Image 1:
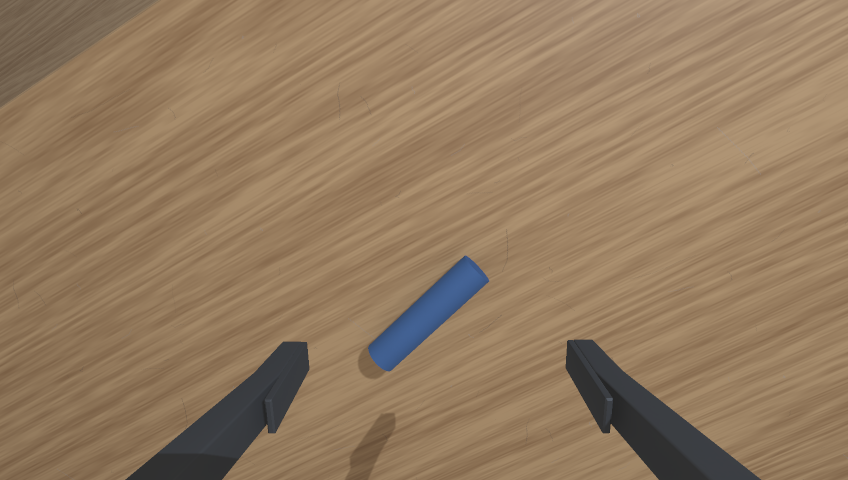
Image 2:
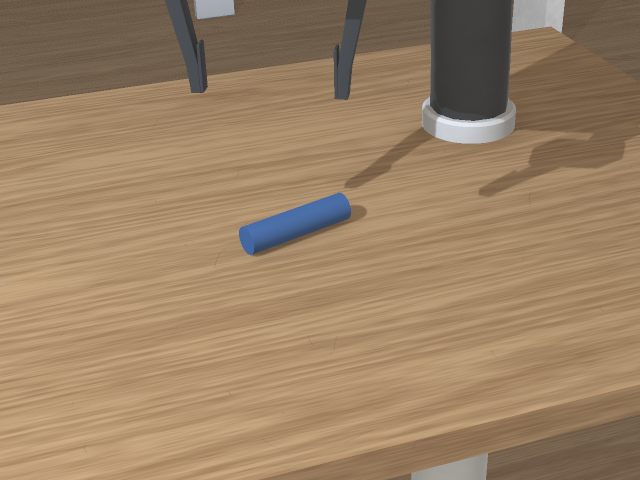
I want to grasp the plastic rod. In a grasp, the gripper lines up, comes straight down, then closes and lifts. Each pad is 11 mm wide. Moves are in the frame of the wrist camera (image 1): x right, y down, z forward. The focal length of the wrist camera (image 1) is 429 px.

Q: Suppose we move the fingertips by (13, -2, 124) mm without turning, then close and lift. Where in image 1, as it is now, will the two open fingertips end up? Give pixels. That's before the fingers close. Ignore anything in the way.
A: (380, 300) and (523, 299)

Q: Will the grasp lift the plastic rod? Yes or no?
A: No
